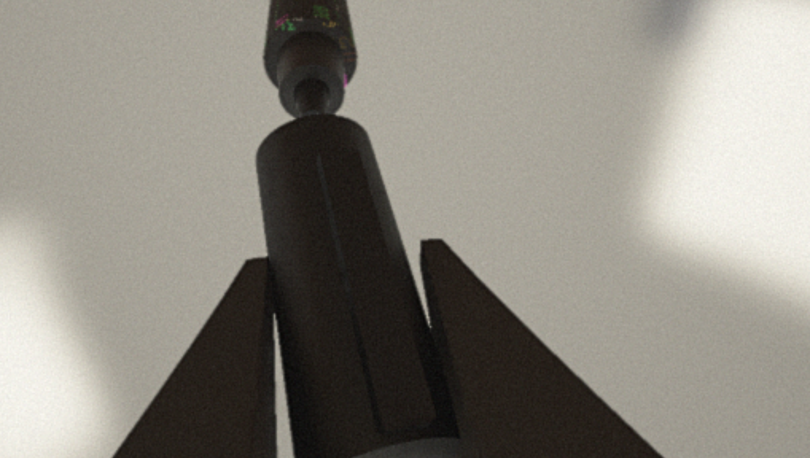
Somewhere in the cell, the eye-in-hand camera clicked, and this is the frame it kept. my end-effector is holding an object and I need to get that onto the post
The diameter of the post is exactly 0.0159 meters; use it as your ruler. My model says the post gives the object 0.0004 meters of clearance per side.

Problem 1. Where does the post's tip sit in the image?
[312, 120]
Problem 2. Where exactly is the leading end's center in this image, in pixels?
[313, 154]
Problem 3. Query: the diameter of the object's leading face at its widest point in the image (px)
117
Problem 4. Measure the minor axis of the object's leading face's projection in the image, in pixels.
75
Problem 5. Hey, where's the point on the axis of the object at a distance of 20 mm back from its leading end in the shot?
[335, 250]
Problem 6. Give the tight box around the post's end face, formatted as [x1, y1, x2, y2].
[301, 110, 324, 130]
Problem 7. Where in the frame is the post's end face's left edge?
[301, 120]
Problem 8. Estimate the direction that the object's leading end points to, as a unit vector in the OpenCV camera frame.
[-0.23, -0.71, 0.67]
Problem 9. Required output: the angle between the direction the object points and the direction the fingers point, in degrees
8
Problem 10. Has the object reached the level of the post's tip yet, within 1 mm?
No
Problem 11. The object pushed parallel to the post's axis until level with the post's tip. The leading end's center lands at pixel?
[312, 112]
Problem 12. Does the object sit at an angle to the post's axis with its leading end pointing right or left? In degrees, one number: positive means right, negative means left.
-8
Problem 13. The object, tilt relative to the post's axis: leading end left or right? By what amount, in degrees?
8 degrees left
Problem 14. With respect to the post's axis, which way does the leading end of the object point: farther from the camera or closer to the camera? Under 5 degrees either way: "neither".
Closer
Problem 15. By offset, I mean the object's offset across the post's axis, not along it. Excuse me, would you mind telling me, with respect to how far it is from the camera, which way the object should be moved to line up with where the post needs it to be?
Farther from the camera
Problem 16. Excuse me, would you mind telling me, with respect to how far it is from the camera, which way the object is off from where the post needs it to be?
Too near the camera
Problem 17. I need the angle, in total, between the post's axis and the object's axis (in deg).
16
